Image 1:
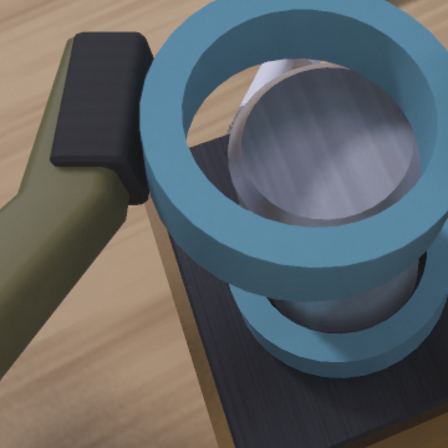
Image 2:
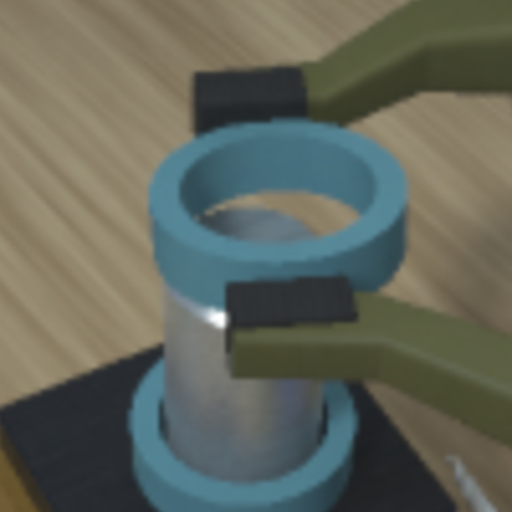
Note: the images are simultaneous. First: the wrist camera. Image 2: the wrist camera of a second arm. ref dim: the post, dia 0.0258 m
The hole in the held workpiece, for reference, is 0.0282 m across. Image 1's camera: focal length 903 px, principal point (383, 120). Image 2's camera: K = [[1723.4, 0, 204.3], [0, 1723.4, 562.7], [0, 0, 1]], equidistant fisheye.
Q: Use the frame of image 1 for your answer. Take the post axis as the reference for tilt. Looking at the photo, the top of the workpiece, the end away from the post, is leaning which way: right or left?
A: right
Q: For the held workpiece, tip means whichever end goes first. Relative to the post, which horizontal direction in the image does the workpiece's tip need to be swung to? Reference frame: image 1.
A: Right
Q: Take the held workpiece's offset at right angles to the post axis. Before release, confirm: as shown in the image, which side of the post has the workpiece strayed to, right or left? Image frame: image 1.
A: Left
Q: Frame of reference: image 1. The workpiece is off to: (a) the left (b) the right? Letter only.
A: a
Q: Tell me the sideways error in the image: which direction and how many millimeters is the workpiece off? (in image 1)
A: Left, 3.0 mm
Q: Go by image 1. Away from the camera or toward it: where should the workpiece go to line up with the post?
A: Away from it
